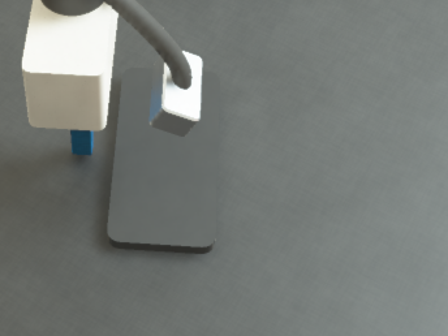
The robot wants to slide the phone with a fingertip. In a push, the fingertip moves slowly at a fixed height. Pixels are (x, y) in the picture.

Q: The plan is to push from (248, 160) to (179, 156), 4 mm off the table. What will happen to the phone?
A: It slides along with almost no turn.
